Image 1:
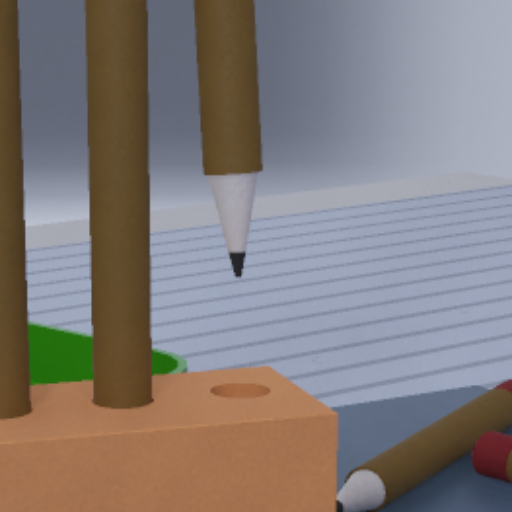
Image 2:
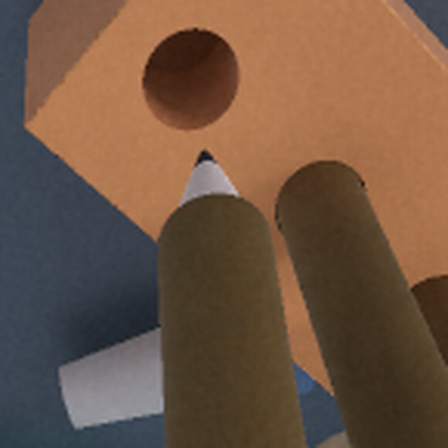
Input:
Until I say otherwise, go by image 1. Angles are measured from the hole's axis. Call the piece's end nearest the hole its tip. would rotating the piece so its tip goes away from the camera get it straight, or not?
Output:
yes
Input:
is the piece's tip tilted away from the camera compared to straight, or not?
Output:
no
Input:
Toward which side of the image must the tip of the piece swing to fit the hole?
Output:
Left
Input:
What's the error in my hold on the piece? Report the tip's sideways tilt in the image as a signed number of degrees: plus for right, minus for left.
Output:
3°
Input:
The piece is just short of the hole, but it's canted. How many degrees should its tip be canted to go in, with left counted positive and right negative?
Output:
+3°
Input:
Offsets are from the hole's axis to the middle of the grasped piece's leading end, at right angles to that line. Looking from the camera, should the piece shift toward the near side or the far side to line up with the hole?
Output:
Near side
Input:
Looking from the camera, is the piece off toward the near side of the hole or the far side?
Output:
Far side
